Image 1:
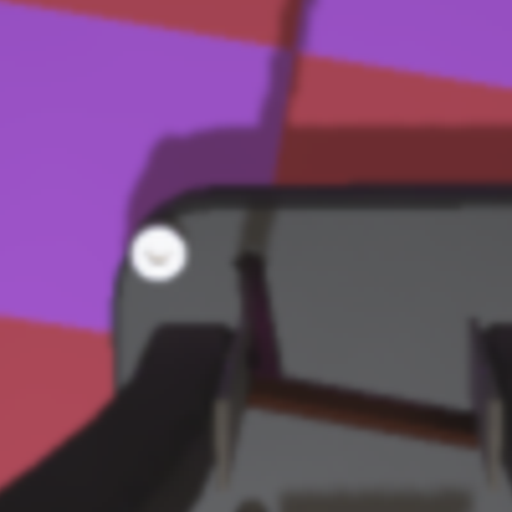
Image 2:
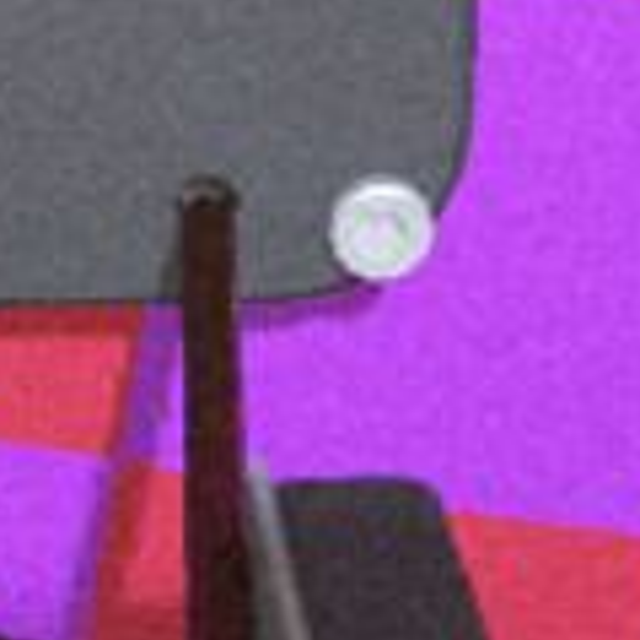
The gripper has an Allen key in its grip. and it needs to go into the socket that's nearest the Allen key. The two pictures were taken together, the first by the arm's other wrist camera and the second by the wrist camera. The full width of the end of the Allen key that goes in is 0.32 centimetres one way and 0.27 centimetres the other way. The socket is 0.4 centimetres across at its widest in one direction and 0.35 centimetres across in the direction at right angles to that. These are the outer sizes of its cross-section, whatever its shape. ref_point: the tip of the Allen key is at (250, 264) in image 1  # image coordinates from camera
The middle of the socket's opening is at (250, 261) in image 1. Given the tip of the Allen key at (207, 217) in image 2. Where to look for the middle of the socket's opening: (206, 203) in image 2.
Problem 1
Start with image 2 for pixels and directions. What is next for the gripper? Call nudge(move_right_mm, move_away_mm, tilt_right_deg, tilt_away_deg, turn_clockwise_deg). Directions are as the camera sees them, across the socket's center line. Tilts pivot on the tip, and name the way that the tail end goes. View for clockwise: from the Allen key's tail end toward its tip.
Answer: nudge(0.1, -0.1, 3, 1, -12)
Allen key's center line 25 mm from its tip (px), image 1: (258, 319)
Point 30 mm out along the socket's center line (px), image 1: (241, 328)
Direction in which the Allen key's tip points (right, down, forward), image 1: [-0.09, -0.11, 0.99]
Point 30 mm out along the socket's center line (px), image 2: (251, 463)
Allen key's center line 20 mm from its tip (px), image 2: (213, 383)
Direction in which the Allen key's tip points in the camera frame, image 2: [0.11, -0.29, 0.95]
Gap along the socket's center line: 1.8 mm
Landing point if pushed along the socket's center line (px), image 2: (205, 205)
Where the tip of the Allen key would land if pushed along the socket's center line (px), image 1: (250, 261)
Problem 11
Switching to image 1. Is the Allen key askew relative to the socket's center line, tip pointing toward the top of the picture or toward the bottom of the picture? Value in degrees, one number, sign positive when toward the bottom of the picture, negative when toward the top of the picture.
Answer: 0
